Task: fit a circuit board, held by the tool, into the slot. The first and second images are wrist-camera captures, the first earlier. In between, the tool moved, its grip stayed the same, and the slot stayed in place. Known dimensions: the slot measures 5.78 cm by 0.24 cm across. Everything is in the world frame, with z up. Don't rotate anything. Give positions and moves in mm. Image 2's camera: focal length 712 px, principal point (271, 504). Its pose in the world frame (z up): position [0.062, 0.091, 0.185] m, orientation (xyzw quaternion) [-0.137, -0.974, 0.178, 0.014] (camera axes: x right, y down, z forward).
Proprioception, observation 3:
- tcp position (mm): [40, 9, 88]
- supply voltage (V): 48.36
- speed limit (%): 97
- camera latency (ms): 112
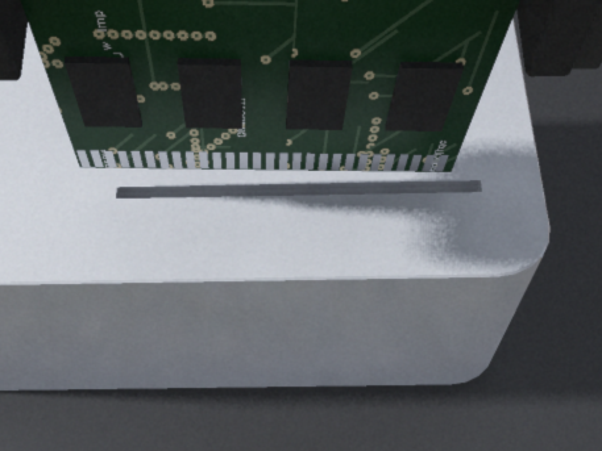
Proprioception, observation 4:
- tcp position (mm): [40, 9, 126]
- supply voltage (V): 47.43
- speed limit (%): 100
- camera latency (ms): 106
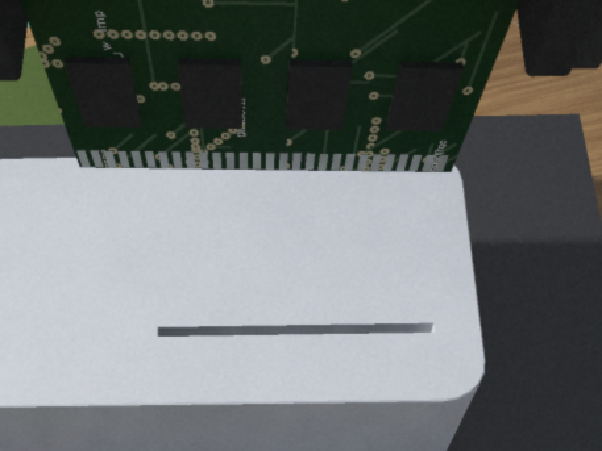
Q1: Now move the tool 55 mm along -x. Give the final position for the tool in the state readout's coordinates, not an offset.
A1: [-15, 9, 126]

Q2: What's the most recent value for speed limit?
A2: 100%

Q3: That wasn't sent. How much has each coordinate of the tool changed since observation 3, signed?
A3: [0, 0, 38]
